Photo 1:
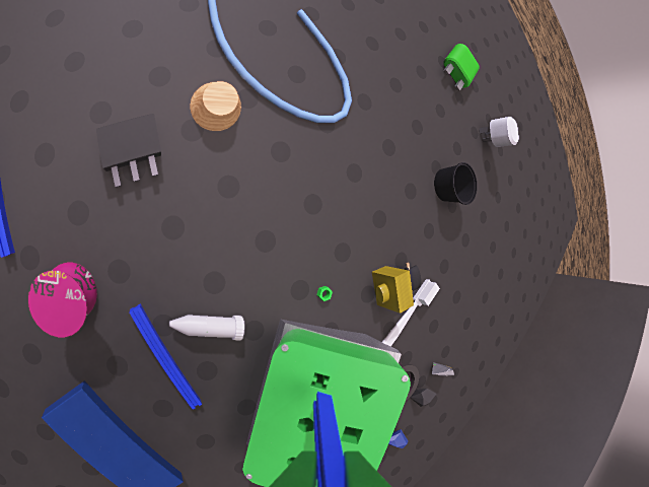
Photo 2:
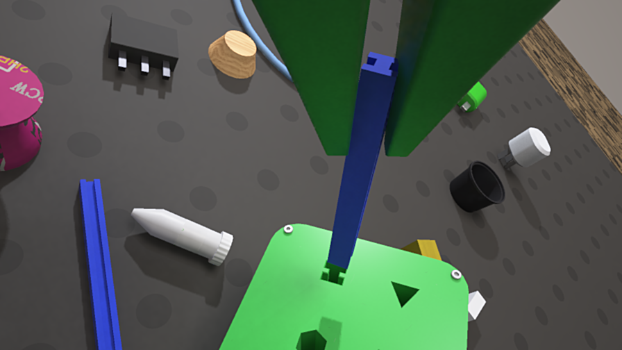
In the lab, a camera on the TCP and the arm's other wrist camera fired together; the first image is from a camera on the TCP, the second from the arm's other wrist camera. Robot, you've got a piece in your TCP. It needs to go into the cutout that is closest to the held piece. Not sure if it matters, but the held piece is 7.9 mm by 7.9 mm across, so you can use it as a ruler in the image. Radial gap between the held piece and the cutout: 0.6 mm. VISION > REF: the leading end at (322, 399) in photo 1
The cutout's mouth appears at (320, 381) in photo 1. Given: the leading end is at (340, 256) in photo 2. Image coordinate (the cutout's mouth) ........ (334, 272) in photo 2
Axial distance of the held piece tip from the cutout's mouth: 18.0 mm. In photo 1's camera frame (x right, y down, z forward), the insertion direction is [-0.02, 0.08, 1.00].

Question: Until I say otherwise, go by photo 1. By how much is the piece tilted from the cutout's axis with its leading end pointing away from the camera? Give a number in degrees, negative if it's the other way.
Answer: -1

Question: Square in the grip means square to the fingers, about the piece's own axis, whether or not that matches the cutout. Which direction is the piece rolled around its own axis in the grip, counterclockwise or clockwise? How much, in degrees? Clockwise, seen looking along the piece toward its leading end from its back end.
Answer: 19° clockwise

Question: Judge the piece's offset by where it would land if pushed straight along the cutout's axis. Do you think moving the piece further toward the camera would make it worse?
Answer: No

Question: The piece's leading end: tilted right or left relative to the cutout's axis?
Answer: left

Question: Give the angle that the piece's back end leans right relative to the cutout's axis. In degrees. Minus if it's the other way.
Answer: 3

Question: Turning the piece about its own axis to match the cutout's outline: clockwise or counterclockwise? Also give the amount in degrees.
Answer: 3° counterclockwise
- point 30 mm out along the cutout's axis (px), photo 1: (319, 401)
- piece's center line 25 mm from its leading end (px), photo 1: (324, 420)
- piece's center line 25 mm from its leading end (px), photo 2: (349, 215)
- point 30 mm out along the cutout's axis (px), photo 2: (339, 228)
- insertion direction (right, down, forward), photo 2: [-0.03, 0.70, 0.72]
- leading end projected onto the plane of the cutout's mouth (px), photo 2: (337, 281)
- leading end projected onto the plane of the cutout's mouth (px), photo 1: (322, 387)
